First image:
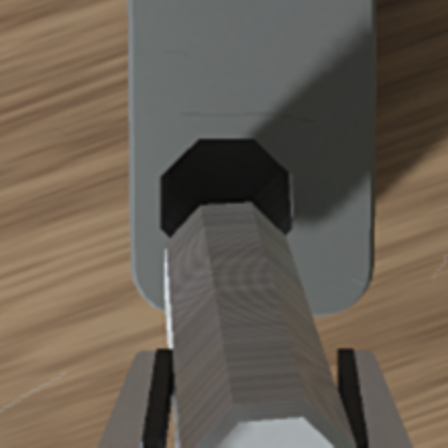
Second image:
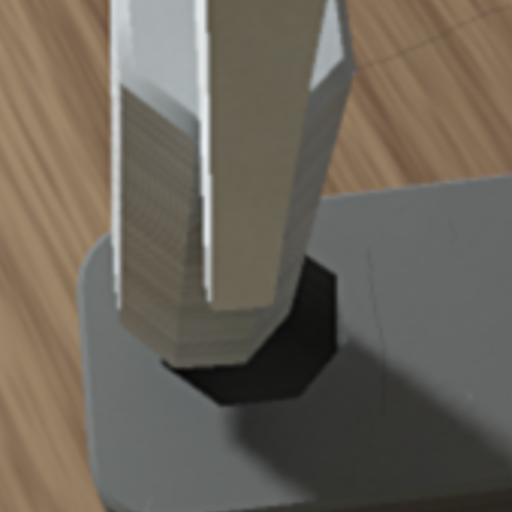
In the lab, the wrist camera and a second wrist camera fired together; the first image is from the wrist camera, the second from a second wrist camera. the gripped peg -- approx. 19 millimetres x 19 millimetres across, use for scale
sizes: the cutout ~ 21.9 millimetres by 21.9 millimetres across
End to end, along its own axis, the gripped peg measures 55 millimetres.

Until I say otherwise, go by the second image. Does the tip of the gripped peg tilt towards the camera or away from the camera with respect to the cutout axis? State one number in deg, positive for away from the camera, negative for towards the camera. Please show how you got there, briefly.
If it were straight, the gripped peg would be seen about 29° from end-on
It's seen about 23° from end-on
Its rear end leans 29 - 23 = 6° towards the camera, so its tip points away from the camera
Final answer: 6
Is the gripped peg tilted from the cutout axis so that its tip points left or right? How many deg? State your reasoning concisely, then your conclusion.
Tip at (200, 290)
10 mm back along its center line: (205, 253)
If it were straight, that would be at (192, 245)
The difference has a component of 11.1 px right
At about 9.34 px/mm, that's 11.1 / 9.34 = 1.2 mm
Its rear end leans asin(1.2 / 10) = 7° that way, so its tip points left
Final answer: Left, 7 deg
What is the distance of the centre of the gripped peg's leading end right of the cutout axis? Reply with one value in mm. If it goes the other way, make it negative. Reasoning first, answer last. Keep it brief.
Tip at (200, 290), cutout at (249, 319)
Gap along the axis ≈ 8.5 mm
Pushed straight in, it lands at (206, 324)
Its miss has a component of 43.3 px left
Scale that way ≈ 8.47 px/mm
Offset = 43.3 / 8.47 = 5.1 mm
Final answer: -5.1
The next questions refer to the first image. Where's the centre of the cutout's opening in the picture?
(226, 202)
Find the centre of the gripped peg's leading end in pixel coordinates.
(225, 262)
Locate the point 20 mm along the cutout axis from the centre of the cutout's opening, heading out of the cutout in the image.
(222, 275)
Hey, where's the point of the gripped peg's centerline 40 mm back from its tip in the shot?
(255, 416)
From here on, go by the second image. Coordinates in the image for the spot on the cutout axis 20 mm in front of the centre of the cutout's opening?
(239, 231)
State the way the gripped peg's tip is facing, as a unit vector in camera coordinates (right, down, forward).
[-0.08, 0.28, 0.96]
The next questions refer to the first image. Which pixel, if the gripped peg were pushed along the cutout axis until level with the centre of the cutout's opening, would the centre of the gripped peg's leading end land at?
(226, 232)
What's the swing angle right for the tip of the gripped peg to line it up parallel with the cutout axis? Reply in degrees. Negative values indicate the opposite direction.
6
